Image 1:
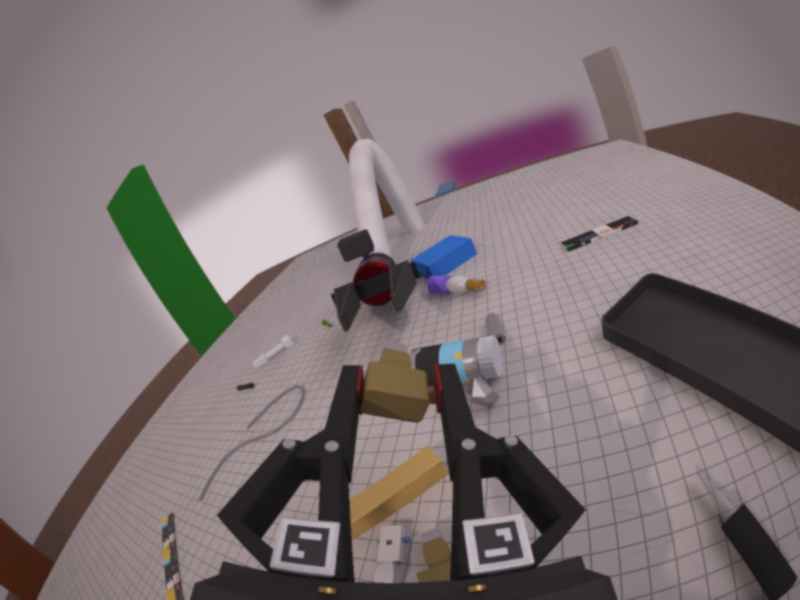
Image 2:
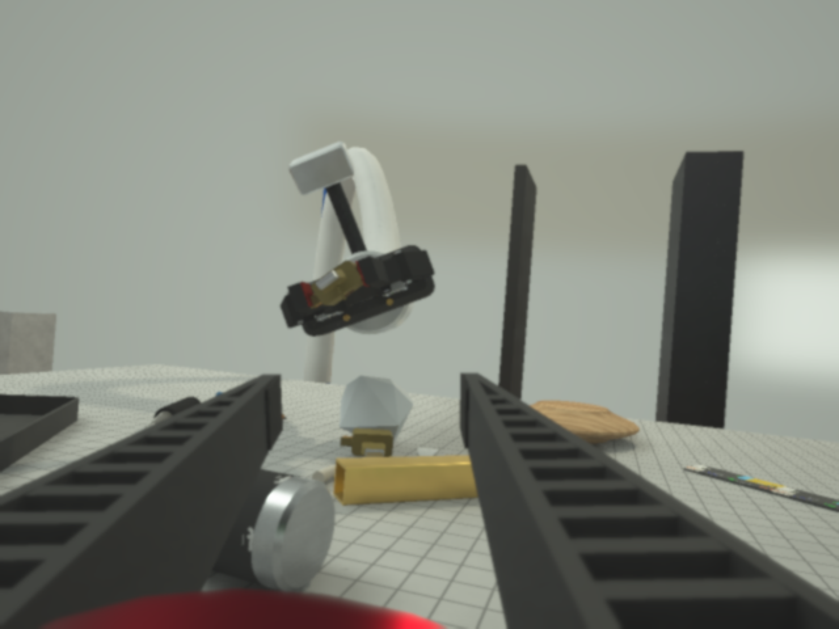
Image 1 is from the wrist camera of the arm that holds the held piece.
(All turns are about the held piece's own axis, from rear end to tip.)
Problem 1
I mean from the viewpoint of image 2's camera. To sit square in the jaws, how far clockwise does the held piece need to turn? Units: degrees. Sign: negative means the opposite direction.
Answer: 15
